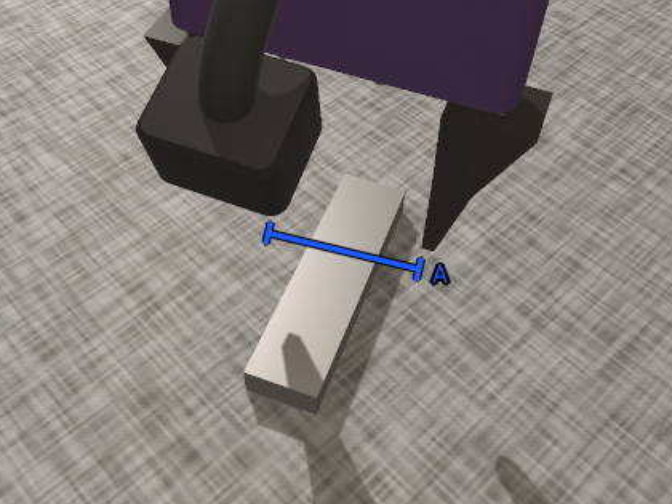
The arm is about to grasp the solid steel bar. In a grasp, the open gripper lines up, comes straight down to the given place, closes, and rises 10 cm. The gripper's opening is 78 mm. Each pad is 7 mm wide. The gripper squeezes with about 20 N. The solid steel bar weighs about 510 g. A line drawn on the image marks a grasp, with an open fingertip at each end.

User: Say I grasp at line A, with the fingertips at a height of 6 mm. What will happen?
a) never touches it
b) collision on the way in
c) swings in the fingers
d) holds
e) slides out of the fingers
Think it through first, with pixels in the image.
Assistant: Open fingertips: [268, 233] and [418, 269]
Way in: clear.
The fingers overlap it by 10 mm from their tips.
Width at the pads: 33 mm
Once gripped, the pads press on it head-on.
Weight: about 510 g
Center of mass: [332, 282], 22 mm horizontally from the middle of where it's gripped
The pads can hold that.
Answer: d
